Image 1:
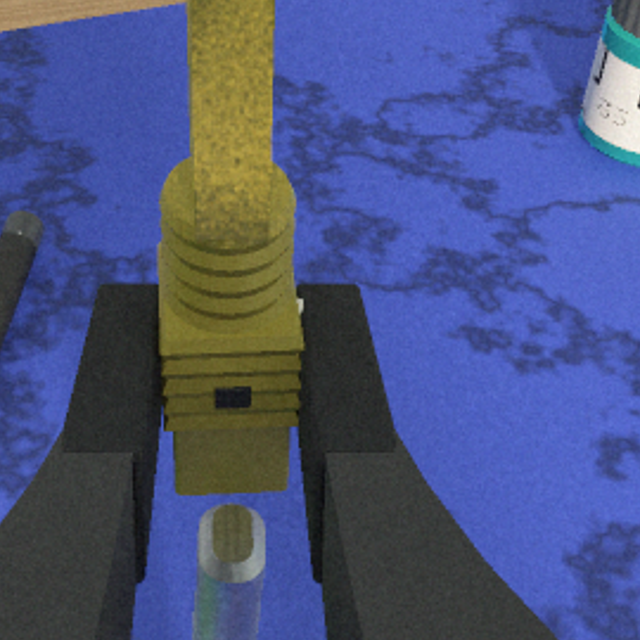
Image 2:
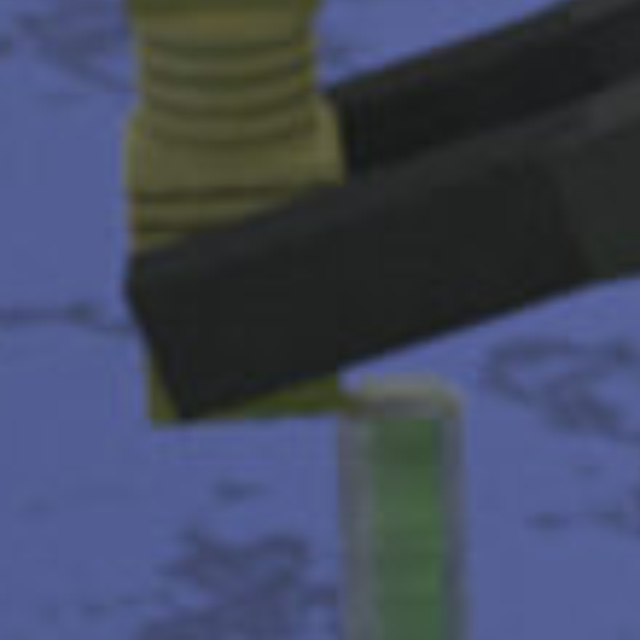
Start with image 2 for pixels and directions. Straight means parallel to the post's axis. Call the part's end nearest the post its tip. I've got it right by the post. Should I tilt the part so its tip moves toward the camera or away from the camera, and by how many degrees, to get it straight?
Tip toward the camera, 3°
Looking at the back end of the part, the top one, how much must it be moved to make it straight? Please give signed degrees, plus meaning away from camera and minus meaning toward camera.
+3°
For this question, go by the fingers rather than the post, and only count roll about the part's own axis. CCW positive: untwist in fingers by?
-3°
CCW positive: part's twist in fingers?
+3°
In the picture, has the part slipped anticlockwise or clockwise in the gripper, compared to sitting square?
anticlockwise
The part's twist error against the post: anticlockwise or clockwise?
The twist error is anticlockwise.
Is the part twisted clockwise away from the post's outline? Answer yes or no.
No
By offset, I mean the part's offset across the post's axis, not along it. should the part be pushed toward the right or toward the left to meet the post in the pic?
toward the right
